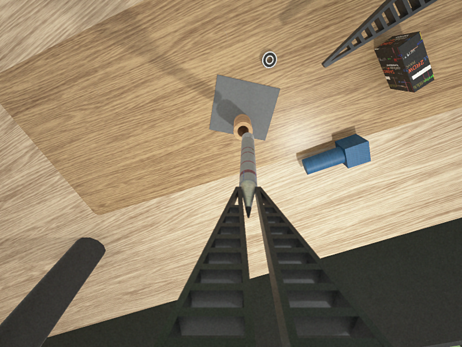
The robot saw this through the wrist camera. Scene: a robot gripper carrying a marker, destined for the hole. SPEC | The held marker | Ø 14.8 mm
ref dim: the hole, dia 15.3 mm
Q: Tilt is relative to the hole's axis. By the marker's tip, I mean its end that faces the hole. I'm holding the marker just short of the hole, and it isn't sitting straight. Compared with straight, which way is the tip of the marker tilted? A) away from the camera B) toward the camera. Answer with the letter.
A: B
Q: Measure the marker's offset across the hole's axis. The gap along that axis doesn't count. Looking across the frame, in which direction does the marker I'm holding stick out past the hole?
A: To the right.
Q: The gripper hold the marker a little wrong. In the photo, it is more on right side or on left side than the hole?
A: Right side
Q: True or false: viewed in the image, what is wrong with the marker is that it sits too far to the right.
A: True
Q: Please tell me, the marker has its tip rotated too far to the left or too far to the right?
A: Too far to the right.
